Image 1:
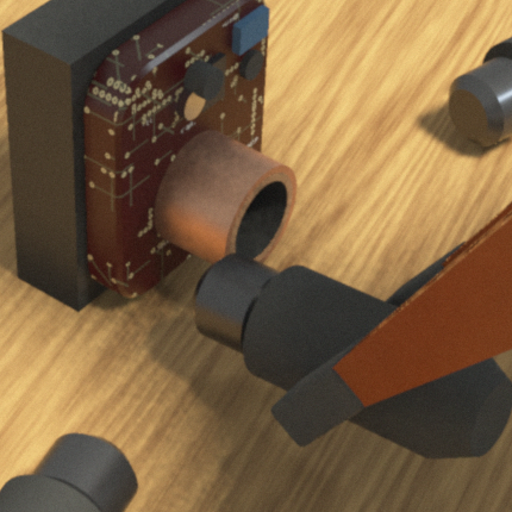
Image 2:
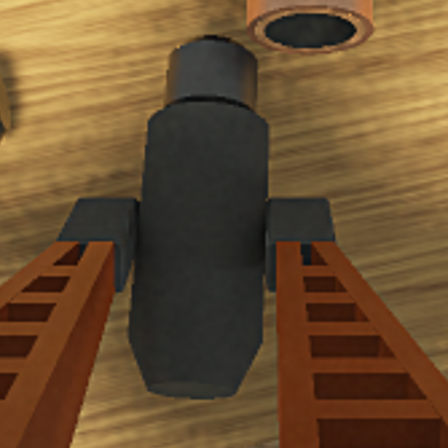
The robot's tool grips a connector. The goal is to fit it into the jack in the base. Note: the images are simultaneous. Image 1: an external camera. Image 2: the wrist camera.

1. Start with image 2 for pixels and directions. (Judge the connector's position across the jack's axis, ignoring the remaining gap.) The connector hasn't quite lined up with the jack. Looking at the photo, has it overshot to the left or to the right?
It has overshot to the left.
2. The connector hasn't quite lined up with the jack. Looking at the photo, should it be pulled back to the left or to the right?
It should be pulled back to the right.
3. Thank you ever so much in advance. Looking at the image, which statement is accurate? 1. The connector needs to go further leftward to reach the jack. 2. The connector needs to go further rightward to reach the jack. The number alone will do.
2
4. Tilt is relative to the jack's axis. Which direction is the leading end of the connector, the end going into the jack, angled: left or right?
right
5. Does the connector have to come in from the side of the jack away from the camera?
Yes
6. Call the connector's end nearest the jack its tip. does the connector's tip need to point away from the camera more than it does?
no
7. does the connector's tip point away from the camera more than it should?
yes
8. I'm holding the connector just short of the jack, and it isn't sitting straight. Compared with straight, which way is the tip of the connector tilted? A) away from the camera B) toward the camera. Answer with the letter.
A
